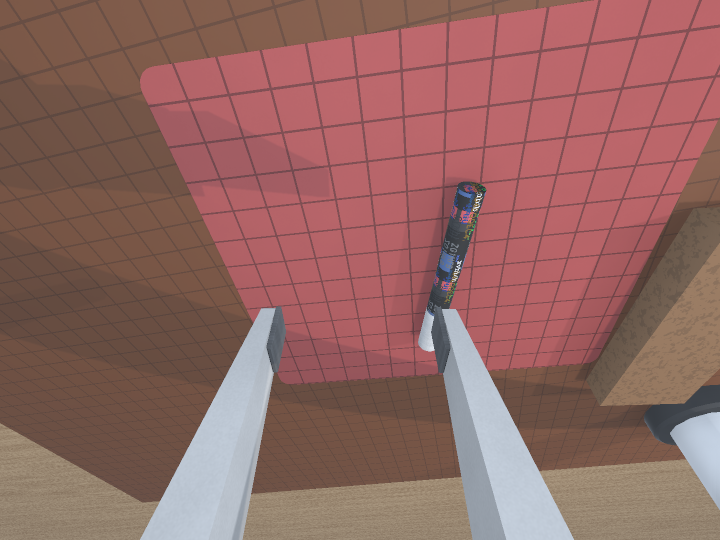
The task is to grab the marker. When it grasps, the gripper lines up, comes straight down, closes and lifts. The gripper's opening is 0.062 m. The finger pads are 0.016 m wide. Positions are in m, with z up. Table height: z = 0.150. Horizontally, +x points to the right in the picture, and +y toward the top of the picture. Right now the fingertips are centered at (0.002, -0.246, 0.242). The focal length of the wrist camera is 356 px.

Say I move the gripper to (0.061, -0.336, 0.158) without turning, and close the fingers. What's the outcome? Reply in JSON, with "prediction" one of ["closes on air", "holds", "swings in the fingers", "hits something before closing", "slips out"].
{"prediction": "holds"}

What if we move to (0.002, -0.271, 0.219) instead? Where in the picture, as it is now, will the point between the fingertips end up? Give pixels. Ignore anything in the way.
(358, 317)

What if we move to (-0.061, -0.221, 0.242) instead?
(188, 273)

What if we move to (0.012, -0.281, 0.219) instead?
(378, 330)

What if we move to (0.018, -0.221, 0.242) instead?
(402, 274)

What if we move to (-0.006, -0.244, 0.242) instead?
(339, 317)

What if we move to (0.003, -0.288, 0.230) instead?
(361, 356)

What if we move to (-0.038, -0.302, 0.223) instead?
(287, 360)

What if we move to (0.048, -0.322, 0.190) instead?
(428, 337)
